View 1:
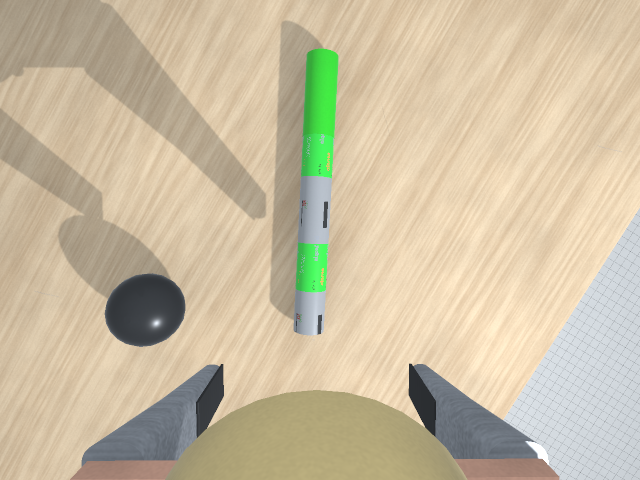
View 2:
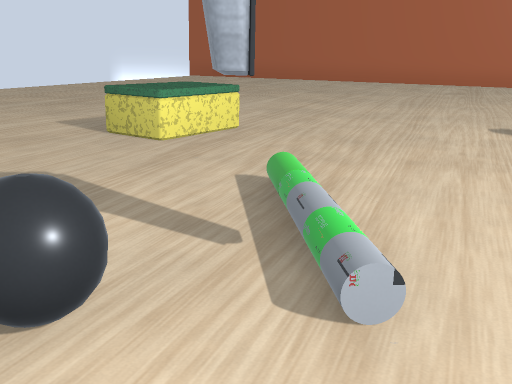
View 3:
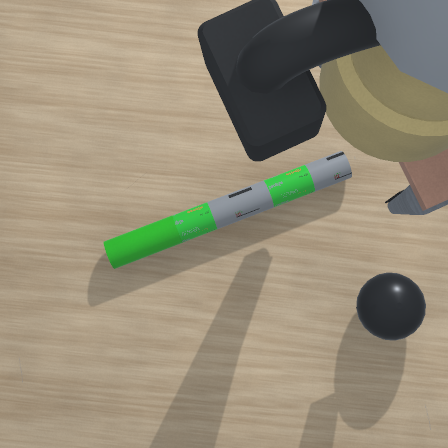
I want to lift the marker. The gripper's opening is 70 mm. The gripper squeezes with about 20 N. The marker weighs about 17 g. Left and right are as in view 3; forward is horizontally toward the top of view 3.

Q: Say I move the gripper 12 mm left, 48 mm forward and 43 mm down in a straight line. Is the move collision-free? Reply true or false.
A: true
